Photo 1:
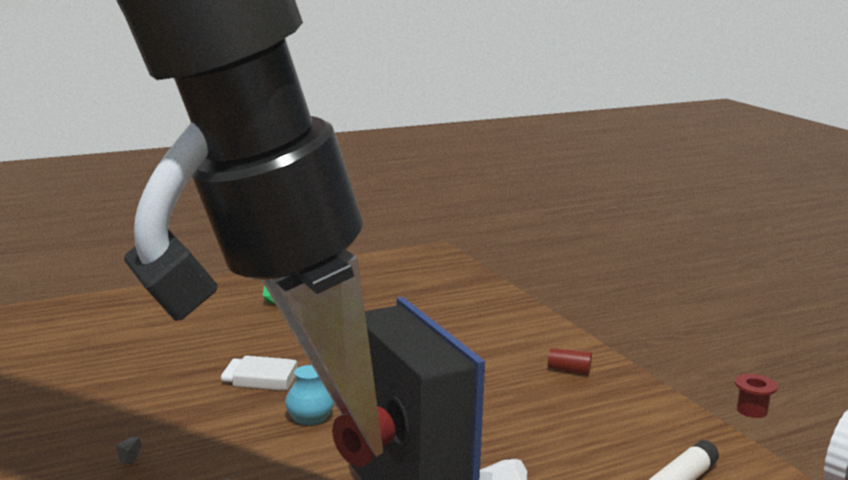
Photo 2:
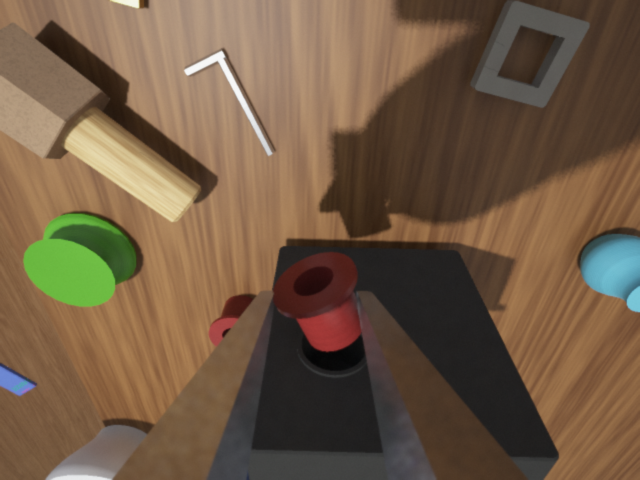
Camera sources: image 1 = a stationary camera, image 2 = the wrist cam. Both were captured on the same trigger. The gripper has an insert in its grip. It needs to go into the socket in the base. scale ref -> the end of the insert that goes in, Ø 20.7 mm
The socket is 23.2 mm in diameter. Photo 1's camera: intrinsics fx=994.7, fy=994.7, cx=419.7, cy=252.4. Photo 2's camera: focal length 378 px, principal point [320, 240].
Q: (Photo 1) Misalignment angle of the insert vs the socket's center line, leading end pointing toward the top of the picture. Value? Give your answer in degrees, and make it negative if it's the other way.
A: +12

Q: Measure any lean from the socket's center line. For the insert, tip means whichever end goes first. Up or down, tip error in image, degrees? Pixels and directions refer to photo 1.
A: Up 12°

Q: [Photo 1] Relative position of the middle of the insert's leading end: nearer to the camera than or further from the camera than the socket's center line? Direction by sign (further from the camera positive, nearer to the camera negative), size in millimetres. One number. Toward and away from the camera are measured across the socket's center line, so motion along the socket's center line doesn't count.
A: +0.1

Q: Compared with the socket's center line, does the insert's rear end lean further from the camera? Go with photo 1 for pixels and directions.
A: no

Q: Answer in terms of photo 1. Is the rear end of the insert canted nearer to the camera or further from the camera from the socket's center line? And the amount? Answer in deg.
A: 18 degrees nearer
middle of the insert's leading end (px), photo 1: [380, 424]
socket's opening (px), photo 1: [395, 421]
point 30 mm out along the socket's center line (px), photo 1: [343, 434]
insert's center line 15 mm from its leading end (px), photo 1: [360, 435]
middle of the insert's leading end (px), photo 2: [335, 326]
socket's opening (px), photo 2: [334, 343]
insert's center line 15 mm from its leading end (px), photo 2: [320, 295]
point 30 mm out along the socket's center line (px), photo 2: [337, 278]
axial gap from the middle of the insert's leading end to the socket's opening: 8.7 mm
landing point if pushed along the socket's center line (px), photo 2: [334, 343]
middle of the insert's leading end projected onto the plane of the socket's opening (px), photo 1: [395, 421]

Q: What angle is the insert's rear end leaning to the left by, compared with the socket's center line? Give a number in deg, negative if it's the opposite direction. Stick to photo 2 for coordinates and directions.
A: +21
